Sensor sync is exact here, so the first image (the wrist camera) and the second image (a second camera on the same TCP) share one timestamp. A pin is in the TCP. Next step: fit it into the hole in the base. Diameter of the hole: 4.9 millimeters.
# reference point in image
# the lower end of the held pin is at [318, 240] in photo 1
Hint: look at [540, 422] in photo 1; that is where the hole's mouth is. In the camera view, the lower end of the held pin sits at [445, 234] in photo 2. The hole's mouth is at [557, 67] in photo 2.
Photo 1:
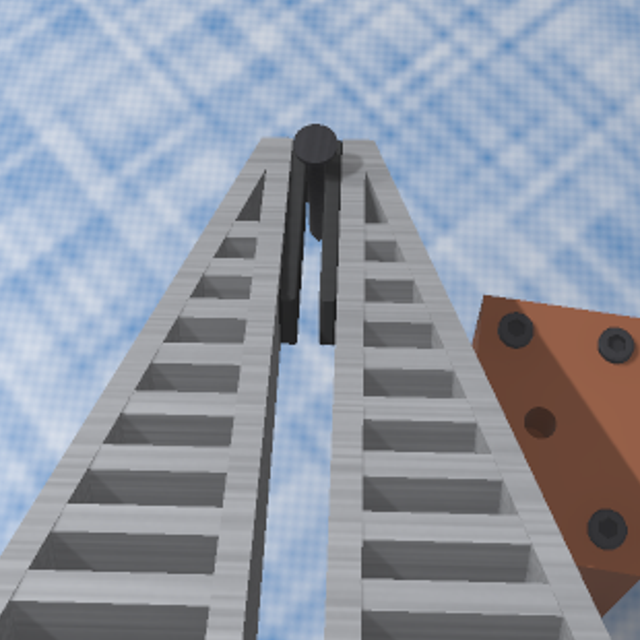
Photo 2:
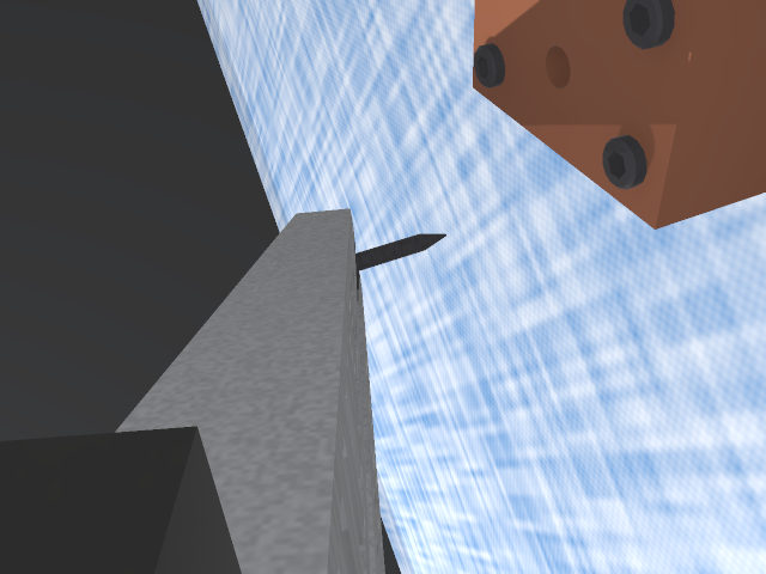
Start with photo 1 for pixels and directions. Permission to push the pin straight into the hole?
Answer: Not yet. Move the pin 38 mm right and 23 mm closer to the camera. Then slide it straight in.
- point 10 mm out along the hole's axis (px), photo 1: [549, 401]
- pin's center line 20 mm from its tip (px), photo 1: [316, 182]
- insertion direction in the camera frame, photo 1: [0.00, 0.53, 0.85]
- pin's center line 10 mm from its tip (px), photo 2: [390, 251]
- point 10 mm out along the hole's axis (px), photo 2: [481, 86]
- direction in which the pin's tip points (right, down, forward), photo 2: [0.91, -0.29, 0.29]
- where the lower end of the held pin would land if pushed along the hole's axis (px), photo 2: [456, 231]
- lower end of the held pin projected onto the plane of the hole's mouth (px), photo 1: [318, 245]

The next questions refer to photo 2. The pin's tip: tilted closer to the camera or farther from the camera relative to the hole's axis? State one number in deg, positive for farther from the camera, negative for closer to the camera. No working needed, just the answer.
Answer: 0

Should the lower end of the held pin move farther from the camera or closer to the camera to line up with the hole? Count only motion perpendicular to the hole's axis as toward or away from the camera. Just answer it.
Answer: closer

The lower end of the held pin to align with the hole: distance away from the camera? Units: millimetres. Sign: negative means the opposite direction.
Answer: -41
